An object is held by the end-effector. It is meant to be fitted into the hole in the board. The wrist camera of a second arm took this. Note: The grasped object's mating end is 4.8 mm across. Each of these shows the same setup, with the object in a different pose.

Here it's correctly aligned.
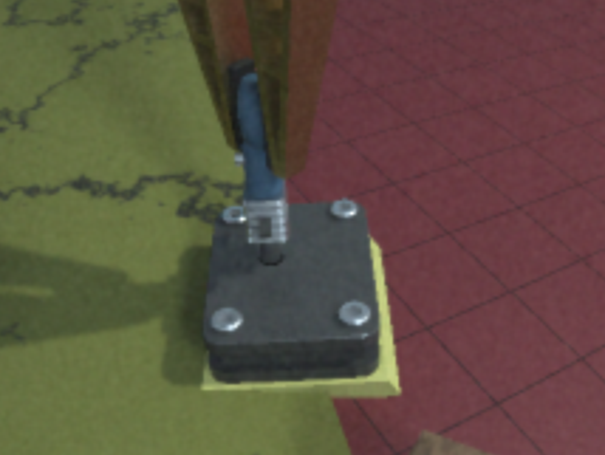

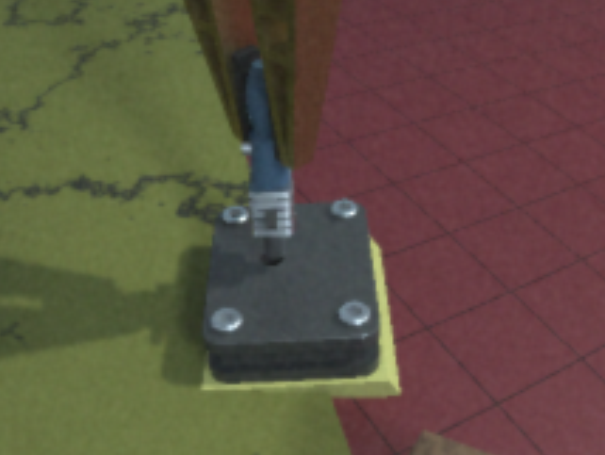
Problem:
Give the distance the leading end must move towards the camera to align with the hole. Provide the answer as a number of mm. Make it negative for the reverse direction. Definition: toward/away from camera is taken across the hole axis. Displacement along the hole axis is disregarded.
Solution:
-4

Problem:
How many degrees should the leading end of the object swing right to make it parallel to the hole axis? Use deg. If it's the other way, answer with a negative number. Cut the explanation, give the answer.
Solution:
+2

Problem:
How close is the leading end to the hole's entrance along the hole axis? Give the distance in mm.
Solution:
5 mm
